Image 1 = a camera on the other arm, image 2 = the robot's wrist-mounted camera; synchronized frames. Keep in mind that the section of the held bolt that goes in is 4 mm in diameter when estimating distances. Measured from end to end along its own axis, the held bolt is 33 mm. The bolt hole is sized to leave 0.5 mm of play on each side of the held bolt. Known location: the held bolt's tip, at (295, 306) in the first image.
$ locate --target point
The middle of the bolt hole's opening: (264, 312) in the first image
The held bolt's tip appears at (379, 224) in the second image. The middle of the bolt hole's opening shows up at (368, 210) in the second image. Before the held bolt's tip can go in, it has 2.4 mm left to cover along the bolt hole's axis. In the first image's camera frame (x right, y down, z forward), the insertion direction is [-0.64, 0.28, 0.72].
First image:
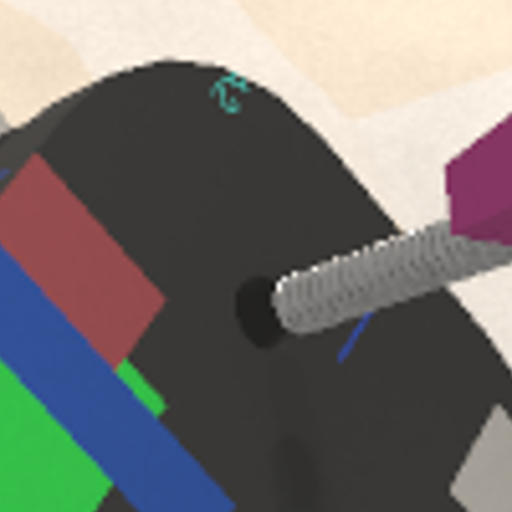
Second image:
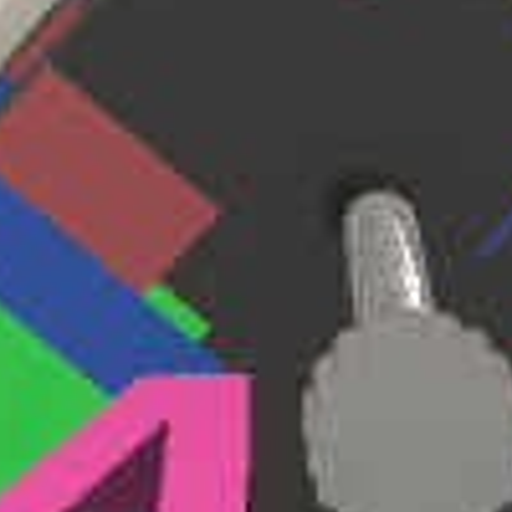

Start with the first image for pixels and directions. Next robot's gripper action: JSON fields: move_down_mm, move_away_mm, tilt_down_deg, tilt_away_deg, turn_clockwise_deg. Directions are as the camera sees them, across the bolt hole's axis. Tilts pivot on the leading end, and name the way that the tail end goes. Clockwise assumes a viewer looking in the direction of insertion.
{"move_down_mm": -0.3, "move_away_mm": -0.4, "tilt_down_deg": 0, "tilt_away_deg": 0, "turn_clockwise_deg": 0}
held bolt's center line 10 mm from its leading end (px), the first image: (402, 267)
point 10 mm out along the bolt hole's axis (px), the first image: (369, 274)
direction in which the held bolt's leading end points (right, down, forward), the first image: [-0.64, 0.27, 0.72]
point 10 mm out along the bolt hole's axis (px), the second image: (377, 262)
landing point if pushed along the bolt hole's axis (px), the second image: (377, 212)
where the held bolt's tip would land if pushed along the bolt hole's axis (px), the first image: (270, 315)
